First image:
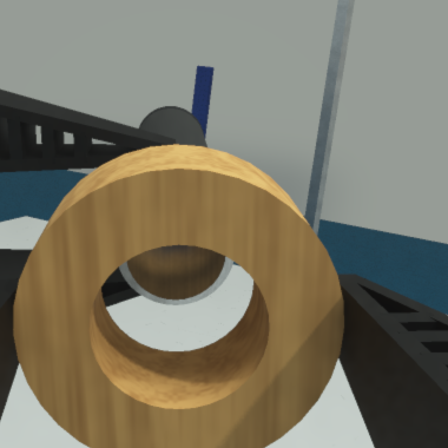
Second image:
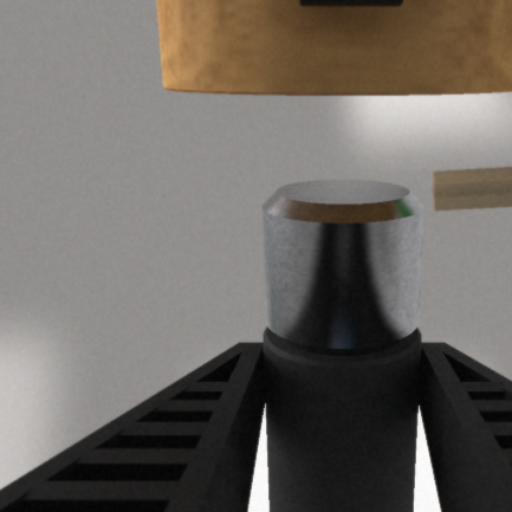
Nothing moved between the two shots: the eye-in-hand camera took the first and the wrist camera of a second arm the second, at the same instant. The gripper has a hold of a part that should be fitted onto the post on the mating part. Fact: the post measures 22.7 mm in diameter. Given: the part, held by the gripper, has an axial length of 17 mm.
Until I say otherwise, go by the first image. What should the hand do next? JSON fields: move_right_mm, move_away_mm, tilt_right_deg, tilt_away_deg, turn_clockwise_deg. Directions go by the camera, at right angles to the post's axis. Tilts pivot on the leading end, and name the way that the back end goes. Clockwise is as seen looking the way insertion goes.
{"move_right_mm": 0.0, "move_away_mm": 0.0, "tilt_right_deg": 0, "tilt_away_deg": 0, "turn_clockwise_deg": 0}
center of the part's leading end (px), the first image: [177, 282]
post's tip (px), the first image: [175, 253]
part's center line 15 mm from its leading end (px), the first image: [179, 323]
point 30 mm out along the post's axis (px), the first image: [179, 327]
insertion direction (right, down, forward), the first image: [-0.02, -0.27, 0.96]
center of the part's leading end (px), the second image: [343, 87]
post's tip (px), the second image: [342, 190]
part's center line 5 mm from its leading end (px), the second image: [343, 47]
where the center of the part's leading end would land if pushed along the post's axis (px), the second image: [342, 190]
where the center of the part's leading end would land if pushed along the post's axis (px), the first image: [175, 253]

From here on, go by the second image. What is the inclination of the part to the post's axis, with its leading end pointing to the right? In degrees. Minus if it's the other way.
0
